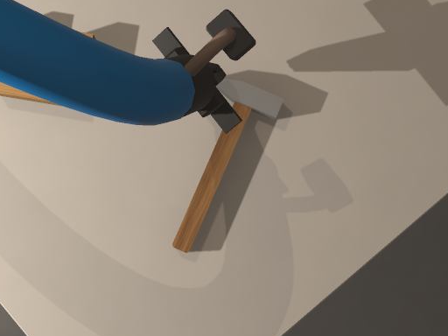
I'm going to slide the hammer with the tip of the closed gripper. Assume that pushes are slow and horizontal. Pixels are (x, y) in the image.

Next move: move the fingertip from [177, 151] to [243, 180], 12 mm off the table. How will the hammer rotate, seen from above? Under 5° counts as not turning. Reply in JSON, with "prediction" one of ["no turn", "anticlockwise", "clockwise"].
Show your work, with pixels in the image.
In the image, it goes mostly right.
The center of mass is at [245, 106].
The push's line passes below the center of mass.
Pushing right, below the center of mass, turns it counterclockwise.
Answer: {"prediction": "anticlockwise"}
